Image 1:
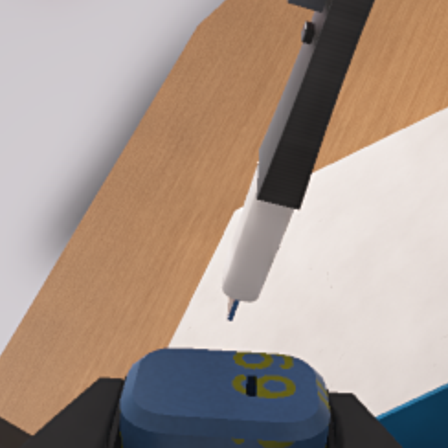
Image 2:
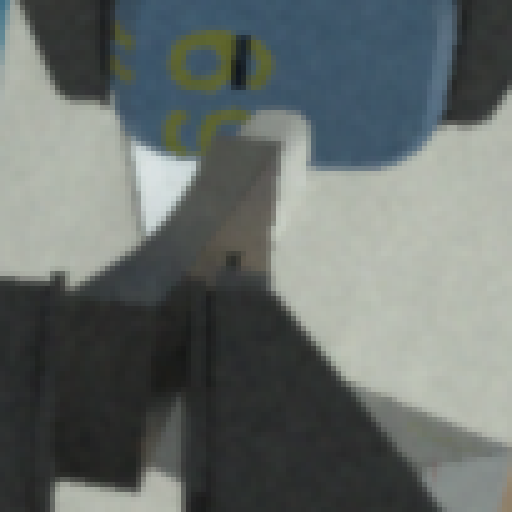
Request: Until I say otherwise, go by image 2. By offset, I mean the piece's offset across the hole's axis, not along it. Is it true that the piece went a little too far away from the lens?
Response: Yes
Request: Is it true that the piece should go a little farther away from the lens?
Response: No
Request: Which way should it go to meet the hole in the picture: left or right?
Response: Left
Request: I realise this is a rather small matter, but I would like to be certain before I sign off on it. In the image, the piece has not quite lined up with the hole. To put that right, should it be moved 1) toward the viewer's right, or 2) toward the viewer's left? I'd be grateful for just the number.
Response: 2
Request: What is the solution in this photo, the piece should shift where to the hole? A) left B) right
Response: A
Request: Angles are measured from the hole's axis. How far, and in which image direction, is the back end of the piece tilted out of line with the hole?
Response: 10° to the left
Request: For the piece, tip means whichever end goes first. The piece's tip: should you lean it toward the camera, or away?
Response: toward
